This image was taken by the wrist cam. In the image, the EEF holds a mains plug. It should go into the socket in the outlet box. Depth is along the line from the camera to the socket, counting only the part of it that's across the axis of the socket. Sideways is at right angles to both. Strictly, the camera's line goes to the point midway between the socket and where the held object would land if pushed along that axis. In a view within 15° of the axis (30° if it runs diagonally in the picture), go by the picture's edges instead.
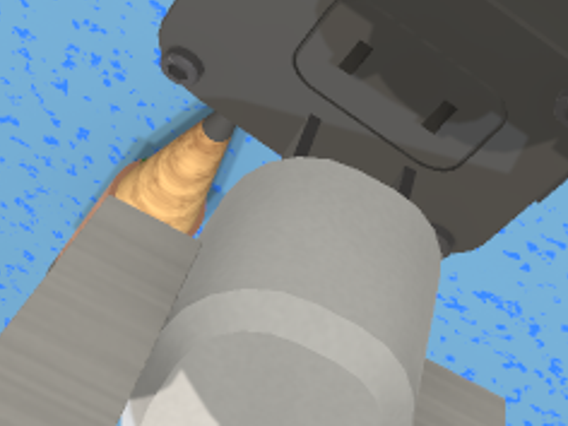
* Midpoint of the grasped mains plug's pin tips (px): (351, 160)
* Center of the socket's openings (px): (397, 87)
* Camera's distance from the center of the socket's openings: 16.8 cm
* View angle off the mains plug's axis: 34°
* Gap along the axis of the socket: 11.1 mm
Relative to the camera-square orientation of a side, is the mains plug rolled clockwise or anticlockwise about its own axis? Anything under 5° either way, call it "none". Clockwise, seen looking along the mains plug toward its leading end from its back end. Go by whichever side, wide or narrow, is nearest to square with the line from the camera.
Clockwise
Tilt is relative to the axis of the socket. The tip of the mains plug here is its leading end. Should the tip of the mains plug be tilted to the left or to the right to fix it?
The tip should be tilted to the right.
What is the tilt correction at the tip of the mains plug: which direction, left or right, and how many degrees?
Right, 8°
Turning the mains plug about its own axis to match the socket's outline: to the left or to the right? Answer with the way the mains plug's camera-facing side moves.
Right
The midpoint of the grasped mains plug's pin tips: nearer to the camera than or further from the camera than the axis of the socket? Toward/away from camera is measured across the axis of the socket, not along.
Further
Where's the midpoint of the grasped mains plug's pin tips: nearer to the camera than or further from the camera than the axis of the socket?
Further
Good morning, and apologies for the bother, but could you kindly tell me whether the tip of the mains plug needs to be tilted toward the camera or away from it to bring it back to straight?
Toward
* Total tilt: 23°
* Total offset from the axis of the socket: 1.8 mm
